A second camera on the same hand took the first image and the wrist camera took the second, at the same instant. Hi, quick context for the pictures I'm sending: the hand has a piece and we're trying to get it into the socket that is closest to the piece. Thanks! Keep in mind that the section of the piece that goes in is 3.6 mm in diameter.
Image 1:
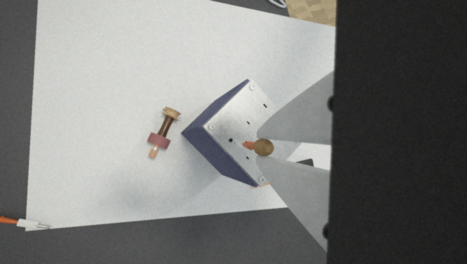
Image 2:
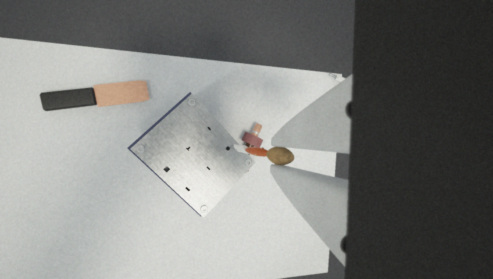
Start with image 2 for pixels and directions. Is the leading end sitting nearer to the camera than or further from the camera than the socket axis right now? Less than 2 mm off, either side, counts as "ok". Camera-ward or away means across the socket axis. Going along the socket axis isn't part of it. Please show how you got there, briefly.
Image 2: leading end at (231, 147), socket at (228, 148)
Image 1: leading end at (235, 142), socket at (230, 140)
Let g be the gap along the axis, d the offset away from image 2's camera, and s the offset downward in image 2
s ≈ -1.7 mm
In image 2 it looks 3.0 mm out along the axis: 0.27 g + 0.96 d + 0.01 s = 3.0
In image 1 it looks 4.4 mm out along the axis: 0.27 g - 0.96 d = 4.4
Solving: g = 13.7 mm, d = -0.7 mm
=> ok

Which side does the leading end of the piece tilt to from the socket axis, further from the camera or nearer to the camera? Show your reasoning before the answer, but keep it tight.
If it were straight, the piece would be seen about 16° from end-on
It's seen about 21° from end-on
Its rear end leans 21 - 16 = 5° further from the camera, so its leading end points nearer to the camera
=> nearer

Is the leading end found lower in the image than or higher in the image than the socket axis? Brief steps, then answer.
Leading end at (231, 147), socket at (228, 148)
Gap along the axis ≈ 13.9 mm
Pushed straight in, it lands at (227, 146)
Its miss has a component of 2.0 px toward the top of the picture
Scale that way ≈ 1.13 px/mm
Offset = 2.0 / 1.13 = 1.8 mm
=> higher
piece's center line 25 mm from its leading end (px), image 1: (242, 144)
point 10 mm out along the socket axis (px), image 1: (233, 140)
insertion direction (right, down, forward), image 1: [-0.27, -0.01, 0.96]
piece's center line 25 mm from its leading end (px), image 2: (243, 149)
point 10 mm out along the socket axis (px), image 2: (231, 149)
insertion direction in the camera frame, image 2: [-0.33, -0.01, 0.94]
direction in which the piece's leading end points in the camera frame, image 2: [-0.40, -0.04, 0.92]
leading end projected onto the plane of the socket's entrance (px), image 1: (231, 142)

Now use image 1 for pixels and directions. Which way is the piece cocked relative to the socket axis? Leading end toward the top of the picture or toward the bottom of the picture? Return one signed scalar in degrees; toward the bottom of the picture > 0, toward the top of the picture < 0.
1

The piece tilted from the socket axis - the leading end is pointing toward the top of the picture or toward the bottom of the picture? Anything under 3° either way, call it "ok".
ok
